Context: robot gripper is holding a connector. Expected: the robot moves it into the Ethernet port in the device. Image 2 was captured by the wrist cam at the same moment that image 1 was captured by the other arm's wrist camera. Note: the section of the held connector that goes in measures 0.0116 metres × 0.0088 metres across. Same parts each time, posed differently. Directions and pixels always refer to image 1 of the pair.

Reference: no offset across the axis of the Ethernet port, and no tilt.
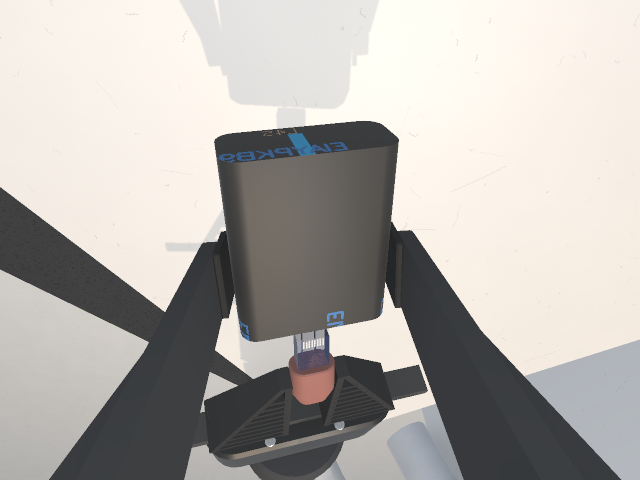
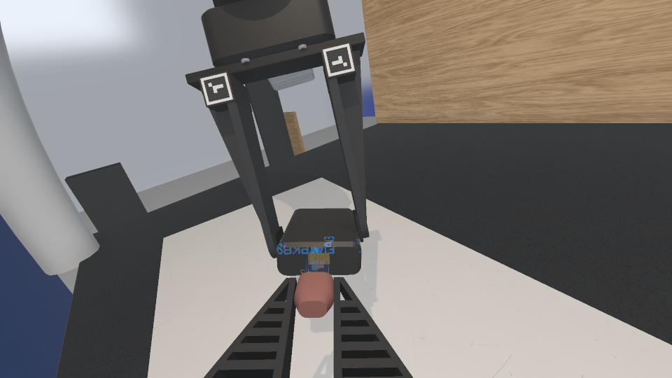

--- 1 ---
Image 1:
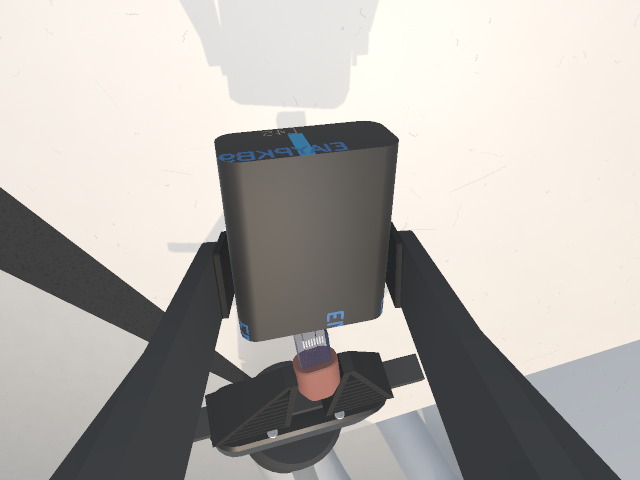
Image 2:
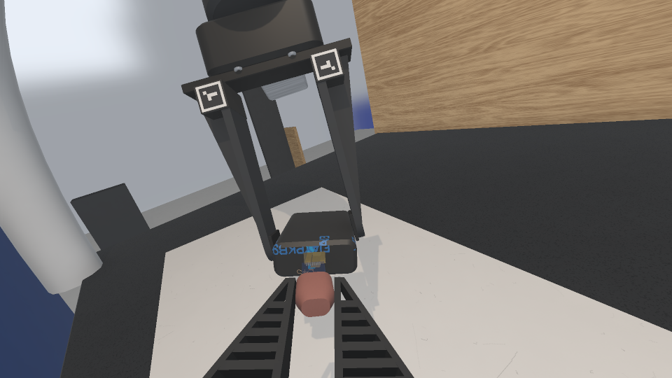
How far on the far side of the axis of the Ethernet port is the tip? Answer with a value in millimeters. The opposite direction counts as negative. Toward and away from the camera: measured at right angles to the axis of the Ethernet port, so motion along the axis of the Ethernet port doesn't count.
1.4

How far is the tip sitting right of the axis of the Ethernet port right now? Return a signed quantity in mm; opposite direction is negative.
-0.4

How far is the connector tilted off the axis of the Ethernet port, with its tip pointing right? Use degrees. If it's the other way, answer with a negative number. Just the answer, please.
-6

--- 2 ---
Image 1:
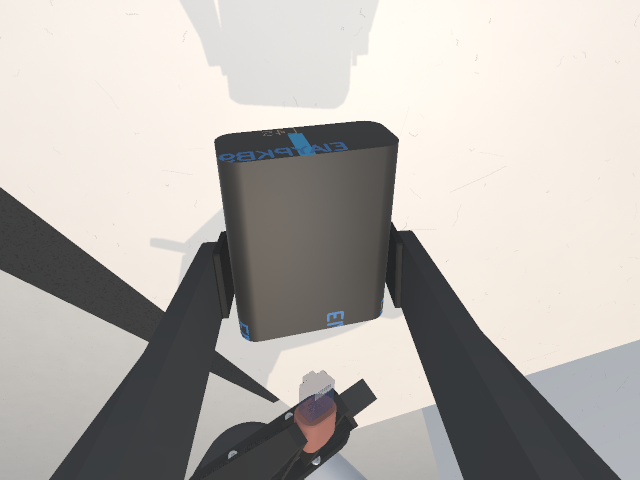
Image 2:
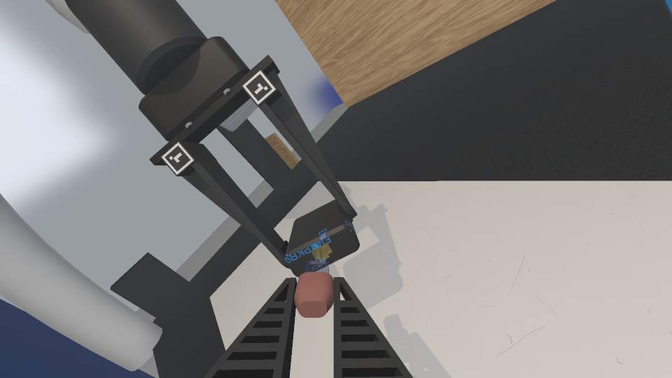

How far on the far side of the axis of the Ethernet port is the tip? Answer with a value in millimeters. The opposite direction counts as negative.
-5.8

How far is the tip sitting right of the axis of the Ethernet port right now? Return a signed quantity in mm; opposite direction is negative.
2.0

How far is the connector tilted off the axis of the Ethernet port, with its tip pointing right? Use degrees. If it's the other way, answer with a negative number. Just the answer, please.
3

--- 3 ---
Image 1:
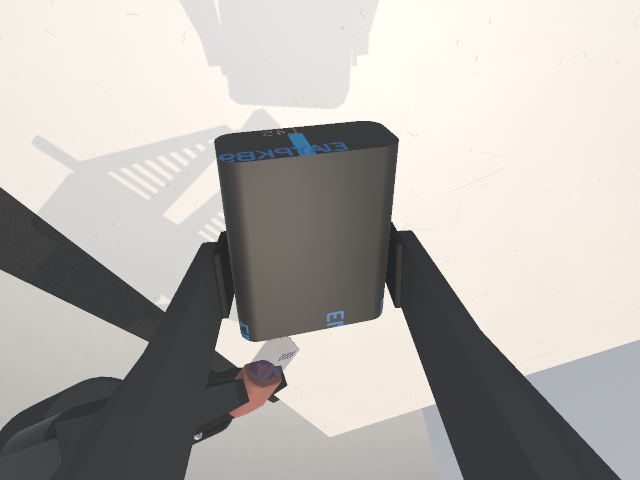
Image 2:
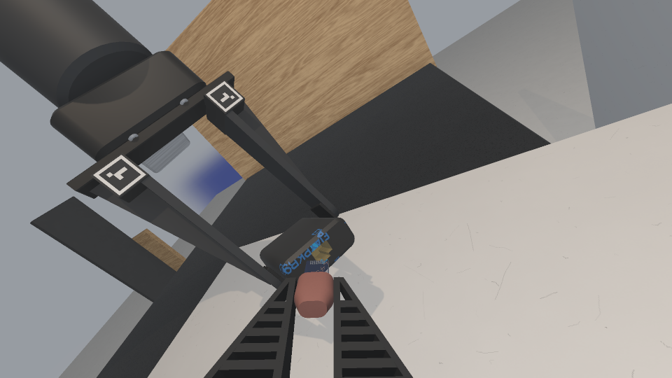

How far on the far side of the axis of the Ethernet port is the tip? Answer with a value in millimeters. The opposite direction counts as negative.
-1.7

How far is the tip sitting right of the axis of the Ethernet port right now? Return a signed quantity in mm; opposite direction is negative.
-9.6

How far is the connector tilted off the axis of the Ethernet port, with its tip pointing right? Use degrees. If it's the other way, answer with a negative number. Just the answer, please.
33

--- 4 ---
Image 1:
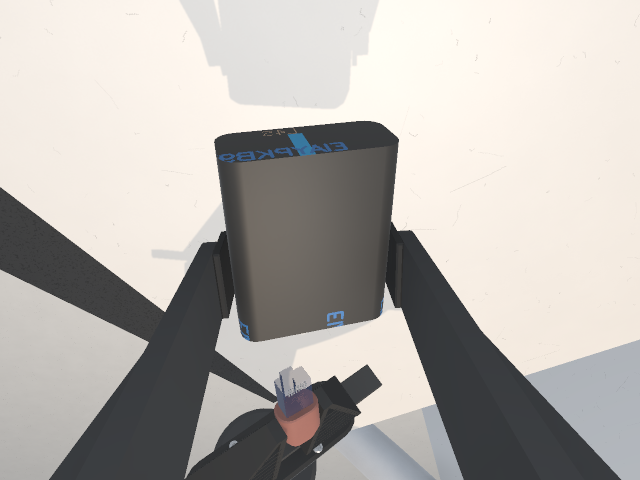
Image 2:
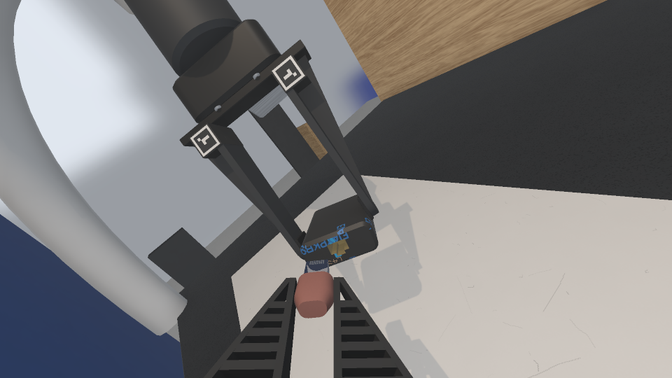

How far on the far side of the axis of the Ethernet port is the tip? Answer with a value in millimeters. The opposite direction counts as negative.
-6.4

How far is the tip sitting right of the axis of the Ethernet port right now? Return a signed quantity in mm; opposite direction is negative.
-7.3

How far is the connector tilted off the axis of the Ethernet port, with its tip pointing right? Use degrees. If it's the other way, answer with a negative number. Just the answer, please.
-4

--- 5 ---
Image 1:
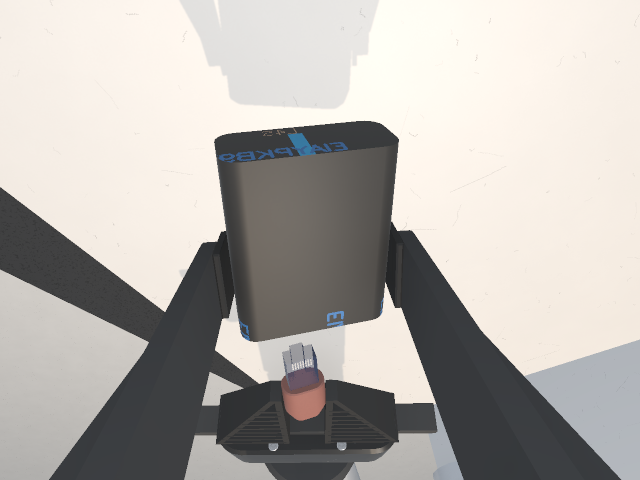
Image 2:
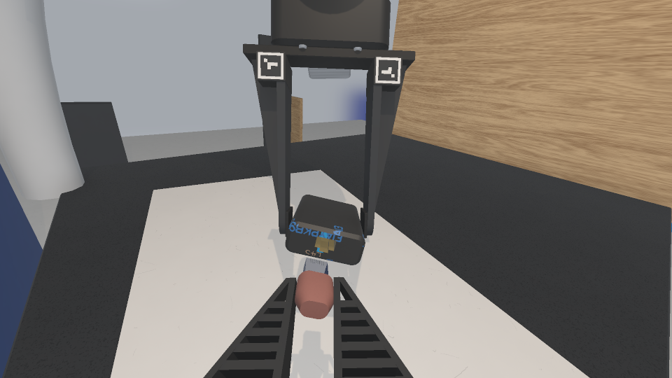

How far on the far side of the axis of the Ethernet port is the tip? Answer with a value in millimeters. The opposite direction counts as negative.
2.3

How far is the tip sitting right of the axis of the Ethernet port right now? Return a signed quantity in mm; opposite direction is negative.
-4.6

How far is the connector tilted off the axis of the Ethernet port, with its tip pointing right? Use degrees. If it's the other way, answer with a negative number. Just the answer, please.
-4
